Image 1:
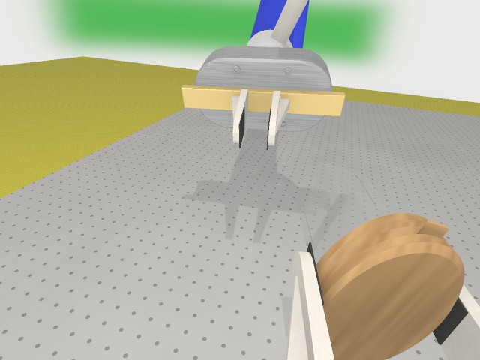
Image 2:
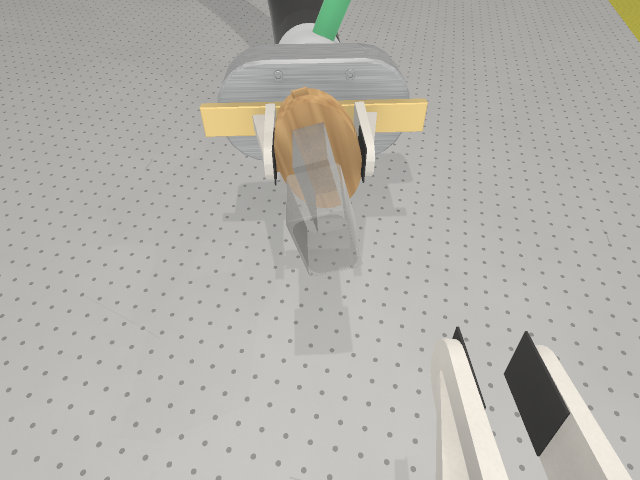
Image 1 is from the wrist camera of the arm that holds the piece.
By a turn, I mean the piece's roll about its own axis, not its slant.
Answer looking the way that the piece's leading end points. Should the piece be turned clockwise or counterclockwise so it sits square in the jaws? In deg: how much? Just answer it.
counterclockwise, 15 deg
